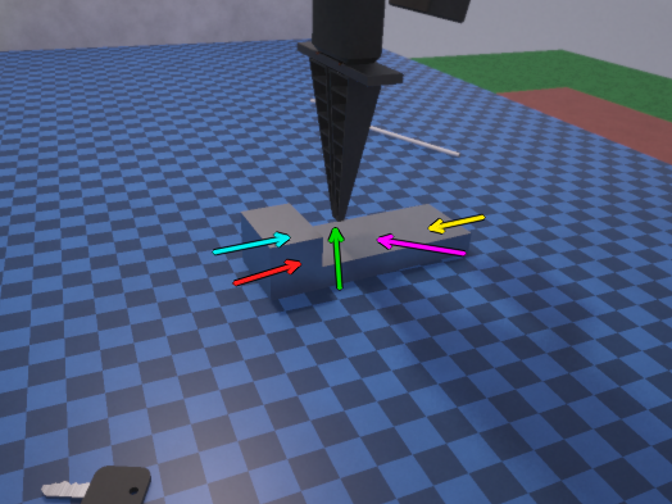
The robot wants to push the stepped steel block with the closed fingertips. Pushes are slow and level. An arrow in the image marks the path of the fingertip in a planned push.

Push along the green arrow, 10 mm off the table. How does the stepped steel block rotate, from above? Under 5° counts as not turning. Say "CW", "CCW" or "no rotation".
CW
